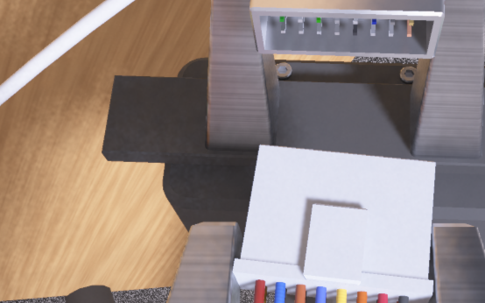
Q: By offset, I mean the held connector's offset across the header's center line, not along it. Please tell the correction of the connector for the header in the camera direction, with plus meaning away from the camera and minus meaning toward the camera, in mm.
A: -5 mm
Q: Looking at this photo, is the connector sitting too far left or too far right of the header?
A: It's sitting too far right.
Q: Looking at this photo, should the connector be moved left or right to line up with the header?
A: It should be moved left.
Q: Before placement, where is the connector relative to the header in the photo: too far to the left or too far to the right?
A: It's too far to the right.
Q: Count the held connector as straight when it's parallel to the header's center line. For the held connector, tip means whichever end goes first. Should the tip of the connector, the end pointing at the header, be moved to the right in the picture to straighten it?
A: No
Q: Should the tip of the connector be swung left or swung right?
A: It should be swung left.
